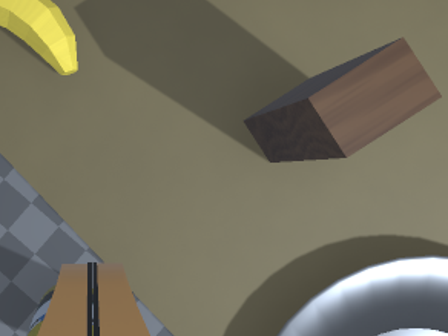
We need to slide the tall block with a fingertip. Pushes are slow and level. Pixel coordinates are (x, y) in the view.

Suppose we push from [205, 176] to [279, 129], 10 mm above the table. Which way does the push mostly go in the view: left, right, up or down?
right

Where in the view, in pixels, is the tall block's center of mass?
[325, 110]

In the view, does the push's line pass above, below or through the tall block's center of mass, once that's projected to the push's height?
Through it

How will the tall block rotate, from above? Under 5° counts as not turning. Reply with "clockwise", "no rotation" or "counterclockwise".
no rotation
